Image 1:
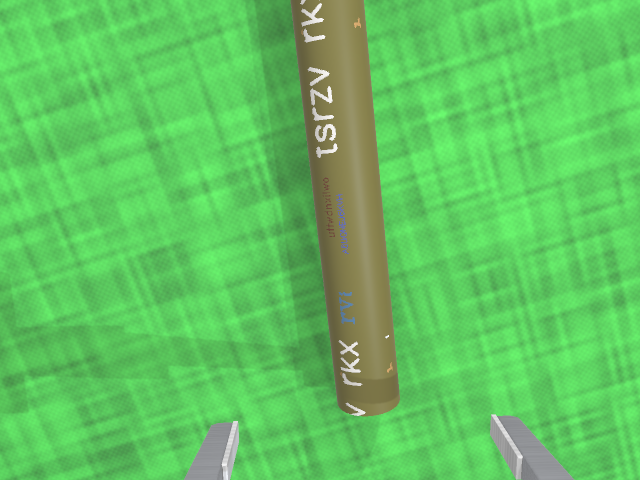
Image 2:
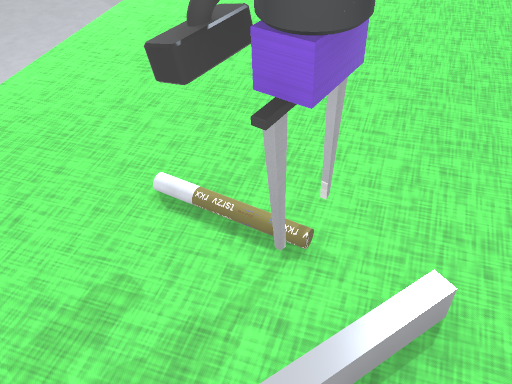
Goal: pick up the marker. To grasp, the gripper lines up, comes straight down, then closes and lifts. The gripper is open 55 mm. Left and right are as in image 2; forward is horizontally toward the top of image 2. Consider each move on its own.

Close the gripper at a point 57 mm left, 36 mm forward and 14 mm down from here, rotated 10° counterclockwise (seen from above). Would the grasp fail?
Yes

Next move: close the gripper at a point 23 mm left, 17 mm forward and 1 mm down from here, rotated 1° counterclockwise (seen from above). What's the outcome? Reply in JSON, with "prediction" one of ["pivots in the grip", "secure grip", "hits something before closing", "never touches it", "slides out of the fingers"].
{"prediction": "never touches it"}

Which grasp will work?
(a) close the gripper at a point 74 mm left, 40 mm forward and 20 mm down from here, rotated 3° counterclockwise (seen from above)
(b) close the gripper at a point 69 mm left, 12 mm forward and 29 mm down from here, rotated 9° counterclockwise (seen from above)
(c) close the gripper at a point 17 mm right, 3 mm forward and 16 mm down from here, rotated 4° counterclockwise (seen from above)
(a)

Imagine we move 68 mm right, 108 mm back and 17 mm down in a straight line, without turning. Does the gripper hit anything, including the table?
Yes.

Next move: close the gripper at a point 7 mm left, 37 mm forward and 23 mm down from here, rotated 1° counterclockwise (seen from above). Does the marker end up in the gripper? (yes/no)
no
